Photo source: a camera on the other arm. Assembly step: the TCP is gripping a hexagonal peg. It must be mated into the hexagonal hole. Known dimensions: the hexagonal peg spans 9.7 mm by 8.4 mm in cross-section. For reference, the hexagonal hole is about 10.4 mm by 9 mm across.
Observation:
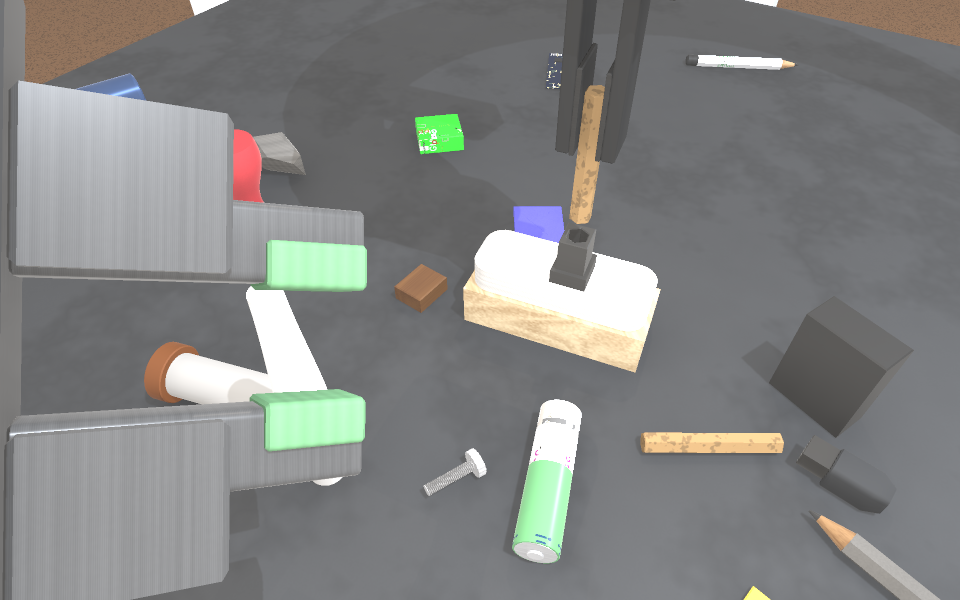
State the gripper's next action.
It's lined up and straight, so push it straight in.
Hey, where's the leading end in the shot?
[580, 218]
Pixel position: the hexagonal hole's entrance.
[577, 235]
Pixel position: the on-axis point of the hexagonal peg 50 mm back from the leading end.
[594, 114]
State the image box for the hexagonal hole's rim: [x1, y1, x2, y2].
[566, 228, 588, 242]
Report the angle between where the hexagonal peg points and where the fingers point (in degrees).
2°
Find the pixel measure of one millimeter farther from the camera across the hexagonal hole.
1.5
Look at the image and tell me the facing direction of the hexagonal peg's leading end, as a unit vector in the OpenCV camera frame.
[0.00, 0.68, 0.73]
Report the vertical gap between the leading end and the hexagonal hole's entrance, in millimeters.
9.7 mm
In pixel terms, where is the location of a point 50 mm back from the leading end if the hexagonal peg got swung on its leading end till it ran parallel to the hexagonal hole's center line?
[594, 114]
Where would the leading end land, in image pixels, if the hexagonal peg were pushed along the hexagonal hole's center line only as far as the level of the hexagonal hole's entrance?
[577, 235]
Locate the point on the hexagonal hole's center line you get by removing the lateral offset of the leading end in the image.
[580, 218]
